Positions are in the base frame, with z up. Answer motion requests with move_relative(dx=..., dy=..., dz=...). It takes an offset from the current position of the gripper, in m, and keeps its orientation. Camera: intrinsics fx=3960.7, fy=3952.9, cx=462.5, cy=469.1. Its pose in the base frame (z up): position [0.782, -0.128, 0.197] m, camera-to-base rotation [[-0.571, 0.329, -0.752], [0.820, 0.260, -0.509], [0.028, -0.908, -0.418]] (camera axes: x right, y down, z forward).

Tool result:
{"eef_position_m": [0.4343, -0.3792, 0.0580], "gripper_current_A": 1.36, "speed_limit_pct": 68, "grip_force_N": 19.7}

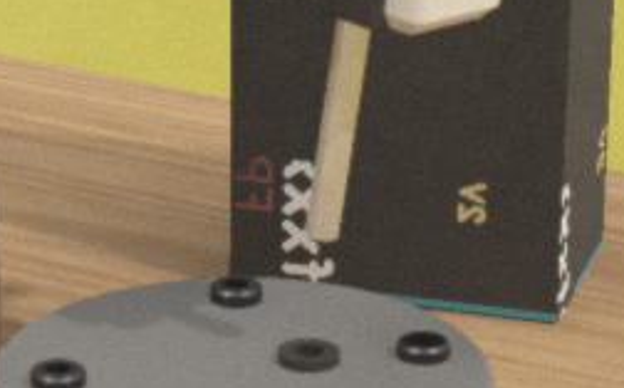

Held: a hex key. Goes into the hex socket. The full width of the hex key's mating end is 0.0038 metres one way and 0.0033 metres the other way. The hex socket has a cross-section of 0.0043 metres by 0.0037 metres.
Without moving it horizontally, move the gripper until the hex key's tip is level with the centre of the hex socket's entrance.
move_relative(dx=0.0000, dy=0.0000, dz=-0.0136)

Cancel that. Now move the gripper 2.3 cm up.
move_relative(dx=0.0000, dy=0.0000, dz=0.0230)
